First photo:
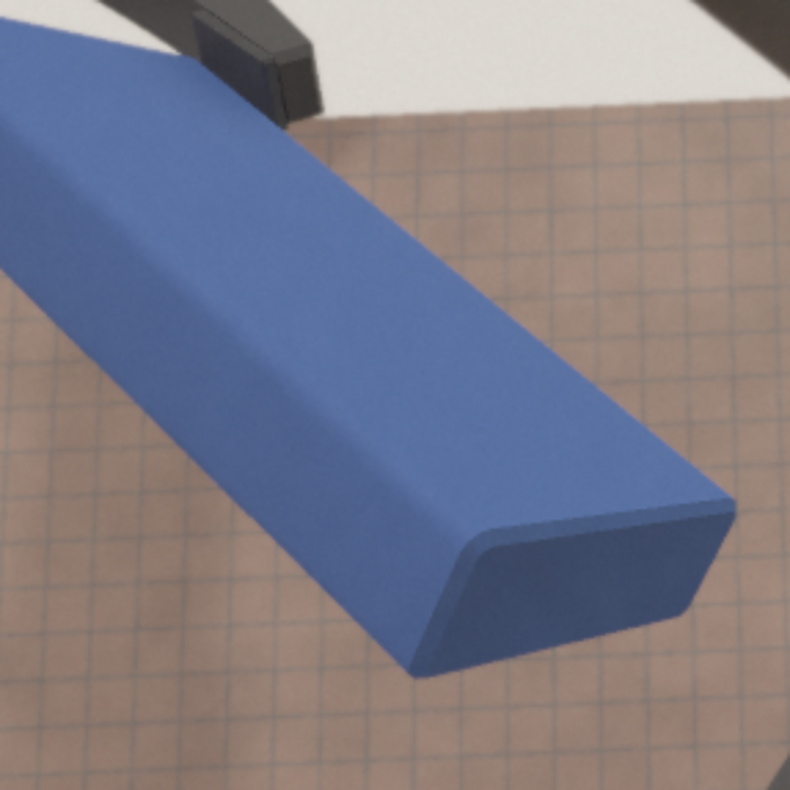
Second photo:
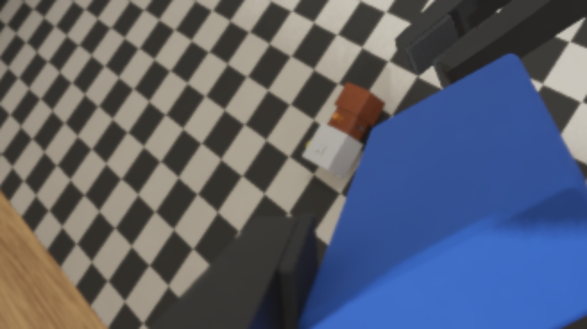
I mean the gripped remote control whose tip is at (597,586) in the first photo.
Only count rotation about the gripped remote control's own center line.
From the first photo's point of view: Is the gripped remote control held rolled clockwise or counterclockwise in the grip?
clockwise
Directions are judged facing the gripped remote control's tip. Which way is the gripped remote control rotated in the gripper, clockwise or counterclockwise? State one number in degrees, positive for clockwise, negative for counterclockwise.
+28
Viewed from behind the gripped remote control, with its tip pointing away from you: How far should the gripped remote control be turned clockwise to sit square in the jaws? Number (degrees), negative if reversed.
+28
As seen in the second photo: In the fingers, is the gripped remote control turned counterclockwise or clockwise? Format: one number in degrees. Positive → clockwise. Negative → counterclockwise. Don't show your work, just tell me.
-28
